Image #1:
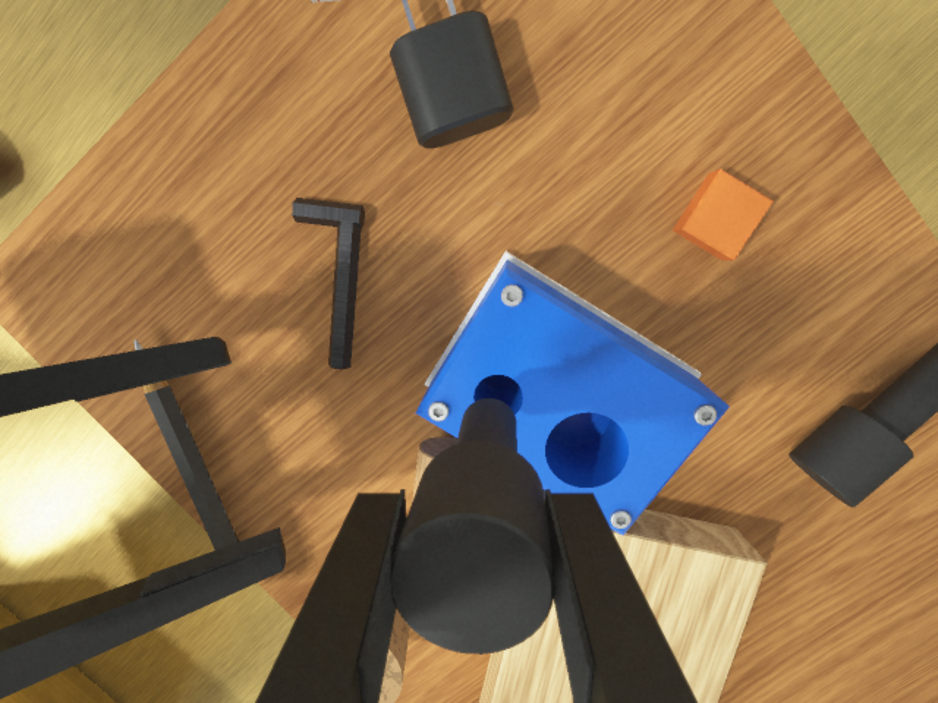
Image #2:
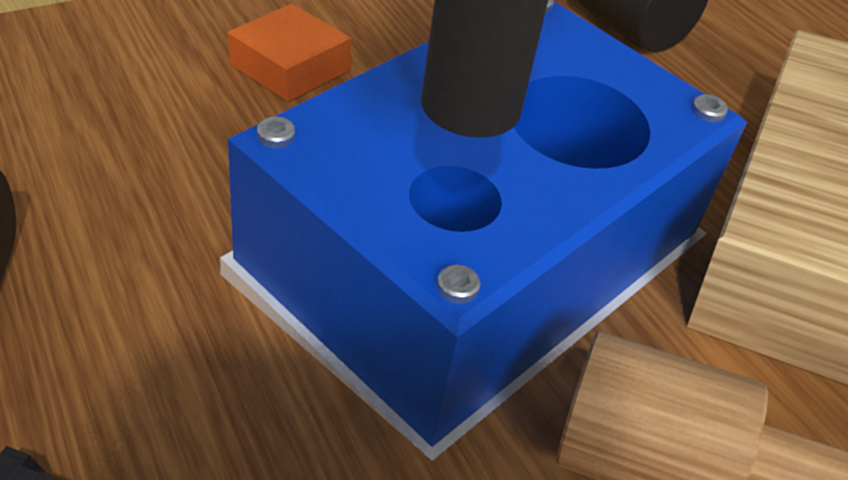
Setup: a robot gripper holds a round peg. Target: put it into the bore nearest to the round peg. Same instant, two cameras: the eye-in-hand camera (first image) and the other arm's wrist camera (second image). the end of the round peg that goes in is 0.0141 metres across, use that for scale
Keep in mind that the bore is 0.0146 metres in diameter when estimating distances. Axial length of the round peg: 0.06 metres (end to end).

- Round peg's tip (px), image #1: (489, 424)
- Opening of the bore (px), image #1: (498, 398)
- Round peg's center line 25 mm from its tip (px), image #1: (483, 471)
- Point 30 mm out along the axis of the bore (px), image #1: (494, 441)
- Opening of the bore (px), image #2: (455, 197)
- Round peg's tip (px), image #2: (471, 104)
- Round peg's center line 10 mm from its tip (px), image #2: (482, 44)
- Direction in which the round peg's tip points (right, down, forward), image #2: [-0.11, 0.68, 0.72]
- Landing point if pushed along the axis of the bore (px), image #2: (452, 205)
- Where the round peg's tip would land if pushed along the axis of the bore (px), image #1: (492, 397)
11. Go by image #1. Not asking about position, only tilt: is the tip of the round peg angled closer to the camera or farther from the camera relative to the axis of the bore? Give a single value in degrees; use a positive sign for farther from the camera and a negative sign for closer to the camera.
0
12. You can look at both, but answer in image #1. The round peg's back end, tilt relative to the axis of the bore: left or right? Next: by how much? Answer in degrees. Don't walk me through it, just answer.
0 deg
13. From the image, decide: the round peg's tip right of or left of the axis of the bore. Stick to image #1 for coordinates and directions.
Left
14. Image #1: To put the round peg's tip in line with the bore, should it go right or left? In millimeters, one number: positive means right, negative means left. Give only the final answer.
+2
